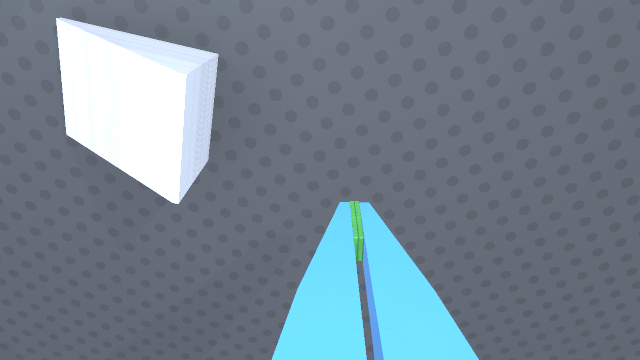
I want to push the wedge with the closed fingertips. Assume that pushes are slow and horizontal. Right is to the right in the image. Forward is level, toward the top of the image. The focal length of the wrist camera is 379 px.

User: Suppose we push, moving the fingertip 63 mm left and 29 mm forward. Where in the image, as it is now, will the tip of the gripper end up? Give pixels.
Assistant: [171, 136]

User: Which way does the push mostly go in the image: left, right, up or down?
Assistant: left

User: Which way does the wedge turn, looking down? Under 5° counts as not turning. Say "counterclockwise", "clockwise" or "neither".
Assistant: neither

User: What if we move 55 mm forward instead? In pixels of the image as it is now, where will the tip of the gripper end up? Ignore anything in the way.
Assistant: [361, 57]
